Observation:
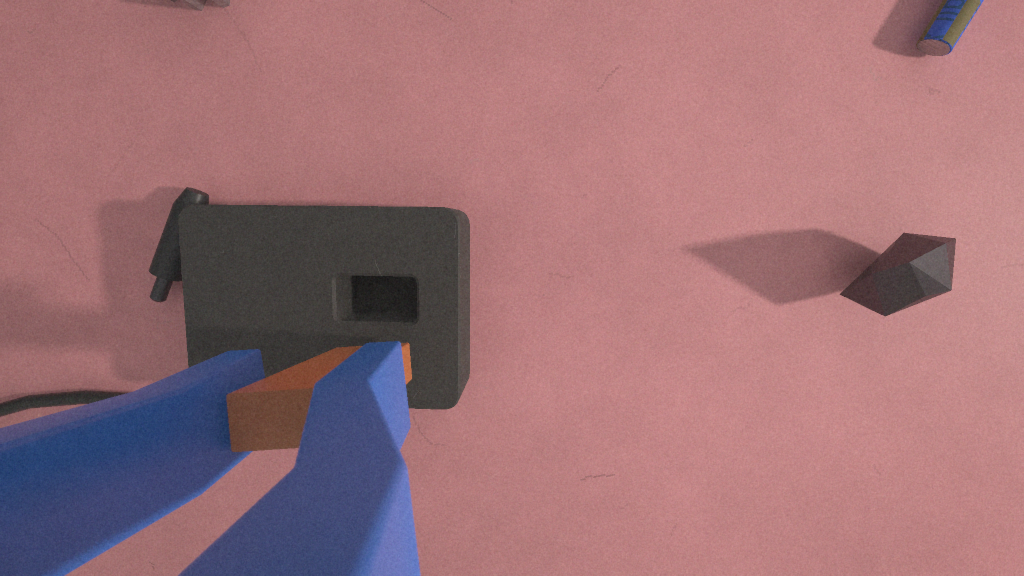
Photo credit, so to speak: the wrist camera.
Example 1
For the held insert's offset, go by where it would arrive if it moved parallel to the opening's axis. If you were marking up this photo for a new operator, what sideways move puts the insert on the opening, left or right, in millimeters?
Left, 1.2 mm
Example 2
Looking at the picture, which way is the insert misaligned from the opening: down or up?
Down
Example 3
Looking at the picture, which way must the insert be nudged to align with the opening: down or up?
Up
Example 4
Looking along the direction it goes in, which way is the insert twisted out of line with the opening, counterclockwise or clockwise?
It's twisted 5.0° counterclockwise out of line.
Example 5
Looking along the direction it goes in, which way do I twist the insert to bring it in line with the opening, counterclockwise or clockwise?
Twist it 5.0° clockwise.
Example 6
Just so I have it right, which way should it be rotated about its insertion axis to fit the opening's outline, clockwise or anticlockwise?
Clockwise
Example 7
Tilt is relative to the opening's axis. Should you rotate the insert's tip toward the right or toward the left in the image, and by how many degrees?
Toward the right, 2.0°
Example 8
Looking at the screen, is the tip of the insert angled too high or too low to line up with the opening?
Too low
